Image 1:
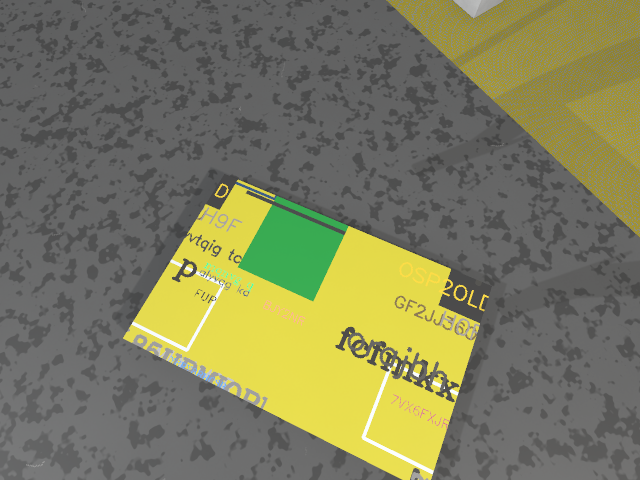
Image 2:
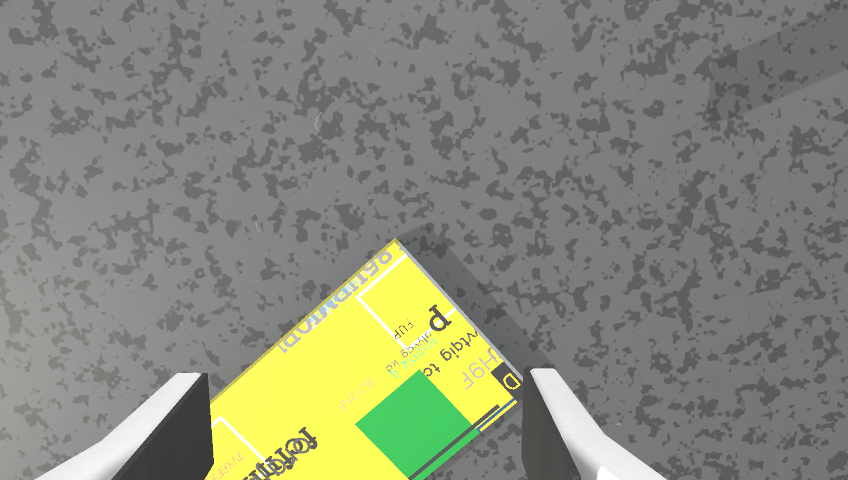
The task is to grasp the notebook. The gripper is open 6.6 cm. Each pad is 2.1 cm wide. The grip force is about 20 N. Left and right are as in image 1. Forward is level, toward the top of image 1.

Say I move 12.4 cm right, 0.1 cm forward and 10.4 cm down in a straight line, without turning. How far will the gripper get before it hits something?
All the way
